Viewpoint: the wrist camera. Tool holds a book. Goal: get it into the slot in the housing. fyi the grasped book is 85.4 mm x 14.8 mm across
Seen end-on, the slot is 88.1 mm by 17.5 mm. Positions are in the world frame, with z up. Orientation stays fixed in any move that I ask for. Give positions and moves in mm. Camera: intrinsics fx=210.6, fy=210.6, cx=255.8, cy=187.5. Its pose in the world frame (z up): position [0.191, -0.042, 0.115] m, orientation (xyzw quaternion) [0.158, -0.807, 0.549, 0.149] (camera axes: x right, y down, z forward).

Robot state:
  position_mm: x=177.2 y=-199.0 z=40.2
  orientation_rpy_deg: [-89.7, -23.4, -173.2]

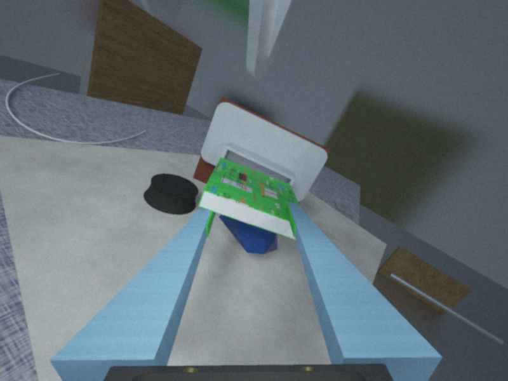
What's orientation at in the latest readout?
[-89.7, -23.4, -173.2]
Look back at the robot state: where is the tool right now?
x=177.2 y=-199.0 z=40.2
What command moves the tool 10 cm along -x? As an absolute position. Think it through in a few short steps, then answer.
Now at x=177.2 y=-199.0 z=40.2
Move by x=-100.0 y=0.0 z=0.0
x: 177.2 - 100.0 = 77.2
y: -199.0 + 0.0 = -199.0
z: 40.2 + 0.0 = 40.2
Answer: x=77.2 y=-199.0 z=40.2
